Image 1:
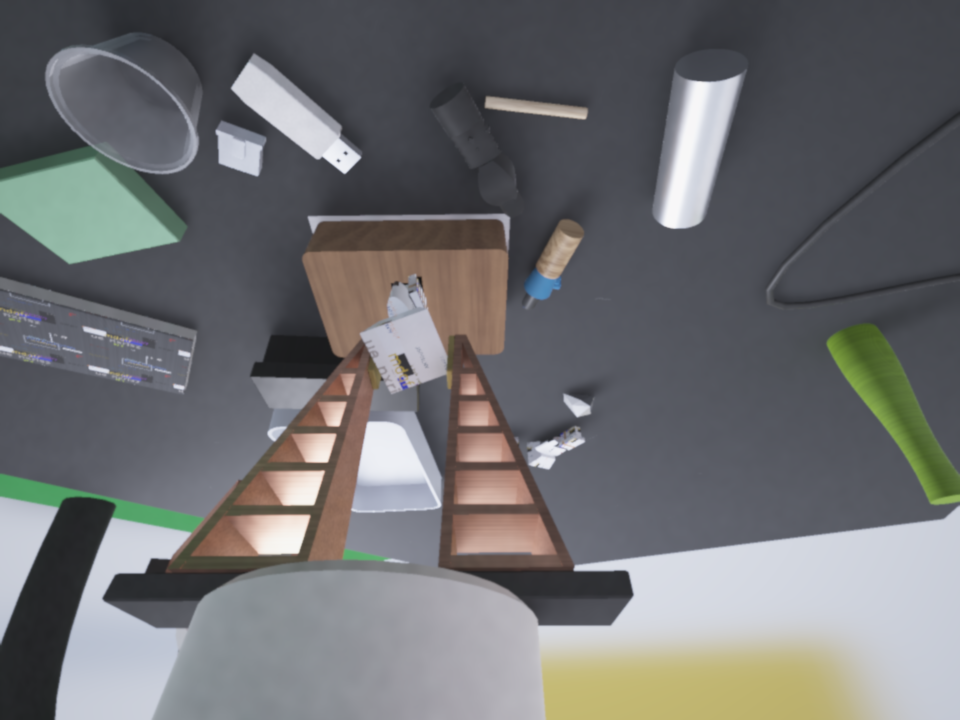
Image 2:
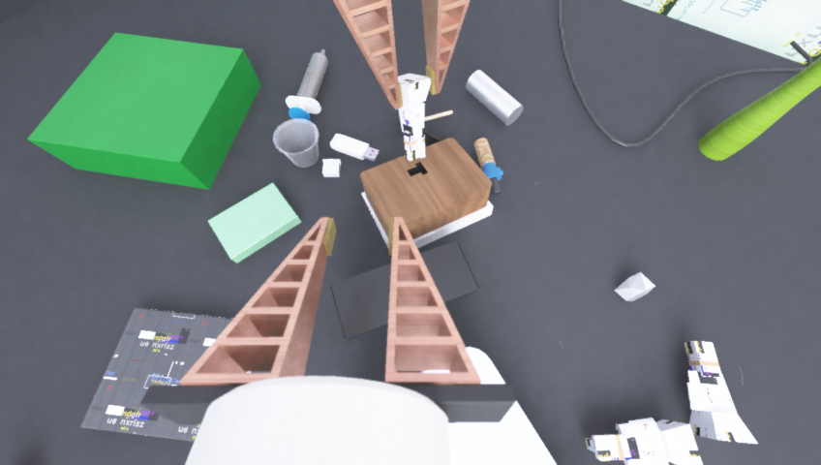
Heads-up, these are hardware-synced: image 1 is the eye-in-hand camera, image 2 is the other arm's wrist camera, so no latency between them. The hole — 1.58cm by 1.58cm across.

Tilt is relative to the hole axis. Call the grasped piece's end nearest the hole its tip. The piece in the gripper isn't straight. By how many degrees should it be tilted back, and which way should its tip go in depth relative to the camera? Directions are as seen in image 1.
18°, tip toward the camera

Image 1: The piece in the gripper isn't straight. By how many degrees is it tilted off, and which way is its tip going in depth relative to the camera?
18°, tip away from the camera

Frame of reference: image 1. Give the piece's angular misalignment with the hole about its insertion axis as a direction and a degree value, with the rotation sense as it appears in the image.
anticlockwise 16 deg

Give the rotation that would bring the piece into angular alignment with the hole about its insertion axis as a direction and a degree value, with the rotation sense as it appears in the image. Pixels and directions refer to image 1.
clockwise 16 deg

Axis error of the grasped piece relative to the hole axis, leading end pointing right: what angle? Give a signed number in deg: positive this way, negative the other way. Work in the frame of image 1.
-3

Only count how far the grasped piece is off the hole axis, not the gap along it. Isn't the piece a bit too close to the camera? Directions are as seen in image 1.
Yes
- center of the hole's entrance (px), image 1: (407, 289)
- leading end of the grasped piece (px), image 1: (407, 291)
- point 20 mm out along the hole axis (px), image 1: (403, 315)
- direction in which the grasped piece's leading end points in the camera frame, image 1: [-0.16, -0.47, 0.87]
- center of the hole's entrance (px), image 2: (416, 170)
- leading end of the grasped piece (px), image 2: (414, 157)
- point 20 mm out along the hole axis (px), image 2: (415, 153)
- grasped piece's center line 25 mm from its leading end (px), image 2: (412, 129)
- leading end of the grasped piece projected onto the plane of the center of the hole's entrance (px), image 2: (414, 165)
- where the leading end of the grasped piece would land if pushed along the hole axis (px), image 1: (409, 279)
